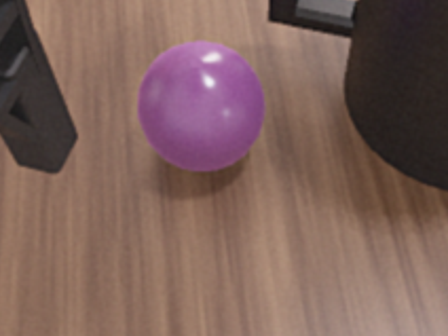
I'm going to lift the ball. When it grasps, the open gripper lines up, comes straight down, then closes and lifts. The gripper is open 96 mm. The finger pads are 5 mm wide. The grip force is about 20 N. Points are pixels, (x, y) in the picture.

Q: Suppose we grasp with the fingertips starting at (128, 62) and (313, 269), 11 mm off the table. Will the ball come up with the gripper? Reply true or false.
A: true
